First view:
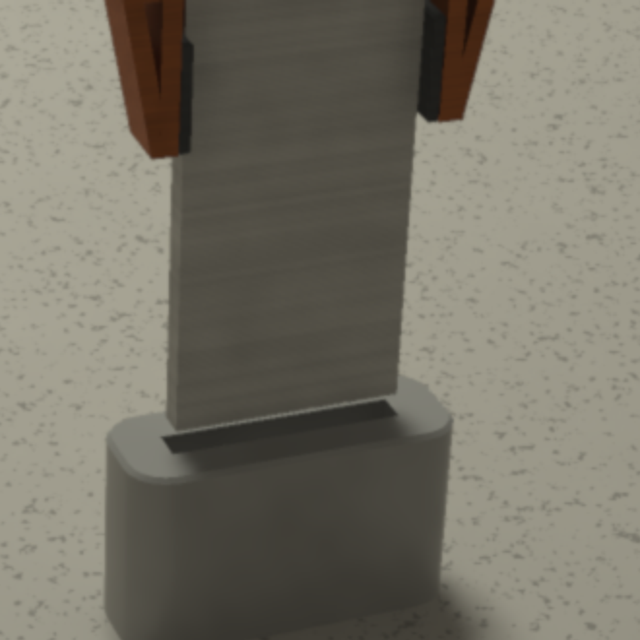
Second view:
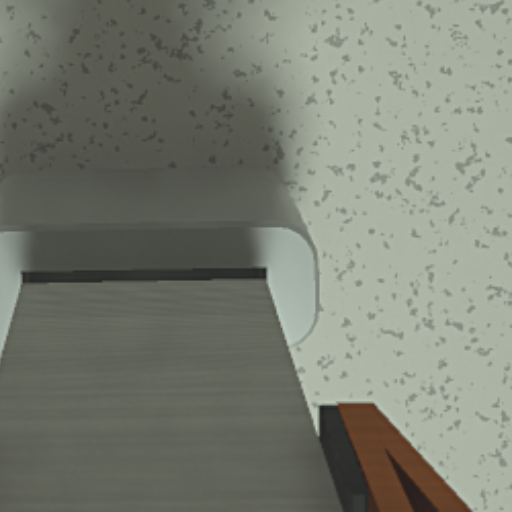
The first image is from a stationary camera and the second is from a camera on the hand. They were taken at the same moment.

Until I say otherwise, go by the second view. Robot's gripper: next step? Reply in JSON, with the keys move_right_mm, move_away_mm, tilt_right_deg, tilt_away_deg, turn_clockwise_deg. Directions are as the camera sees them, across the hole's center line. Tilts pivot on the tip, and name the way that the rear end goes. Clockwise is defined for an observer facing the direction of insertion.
{"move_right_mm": 0.1, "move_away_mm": 0.1, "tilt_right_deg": 0, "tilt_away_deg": 1, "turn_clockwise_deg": 0}
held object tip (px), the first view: (282, 406)
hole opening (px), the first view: (281, 426)
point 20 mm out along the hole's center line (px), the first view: (286, 308)
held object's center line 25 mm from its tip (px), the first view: (289, 257)
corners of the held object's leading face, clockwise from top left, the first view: (165, 418), (385, 381), (396, 394), (175, 432)
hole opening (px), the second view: (144, 287)
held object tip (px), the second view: (143, 295)
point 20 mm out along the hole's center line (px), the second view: (144, 344)
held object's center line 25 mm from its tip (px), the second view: (145, 370)
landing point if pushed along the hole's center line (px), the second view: (143, 286)
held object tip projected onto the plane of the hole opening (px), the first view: (282, 426)
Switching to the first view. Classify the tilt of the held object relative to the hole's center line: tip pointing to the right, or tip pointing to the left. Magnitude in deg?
0.0°
